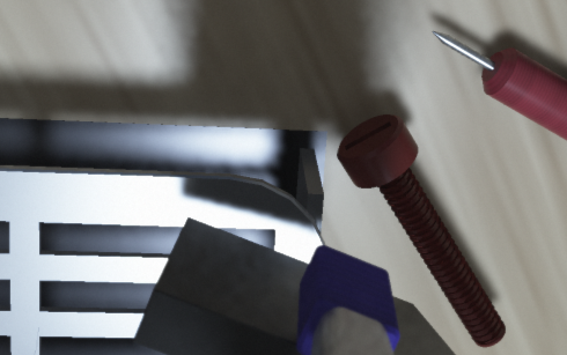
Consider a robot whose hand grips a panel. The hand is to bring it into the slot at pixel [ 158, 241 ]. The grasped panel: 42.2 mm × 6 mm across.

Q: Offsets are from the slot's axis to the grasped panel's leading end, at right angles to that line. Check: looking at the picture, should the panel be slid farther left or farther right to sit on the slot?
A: Farther left
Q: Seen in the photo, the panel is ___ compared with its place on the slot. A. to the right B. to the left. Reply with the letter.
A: A
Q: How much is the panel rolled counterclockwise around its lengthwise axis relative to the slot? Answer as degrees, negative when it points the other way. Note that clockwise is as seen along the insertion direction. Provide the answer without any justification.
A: -19
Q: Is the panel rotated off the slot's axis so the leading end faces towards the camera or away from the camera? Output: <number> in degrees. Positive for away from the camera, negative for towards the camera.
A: 19
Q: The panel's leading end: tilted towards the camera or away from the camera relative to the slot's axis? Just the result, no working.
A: away
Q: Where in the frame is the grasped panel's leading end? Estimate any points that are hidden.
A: (294, 276)
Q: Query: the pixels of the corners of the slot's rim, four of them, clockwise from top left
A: (39, 222), (276, 229), (274, 261), (39, 254)
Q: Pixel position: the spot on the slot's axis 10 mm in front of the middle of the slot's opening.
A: (153, 269)
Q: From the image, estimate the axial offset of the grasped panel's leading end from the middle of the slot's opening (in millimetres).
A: 12 mm
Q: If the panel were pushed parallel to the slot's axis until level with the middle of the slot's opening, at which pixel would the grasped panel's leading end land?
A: (291, 245)
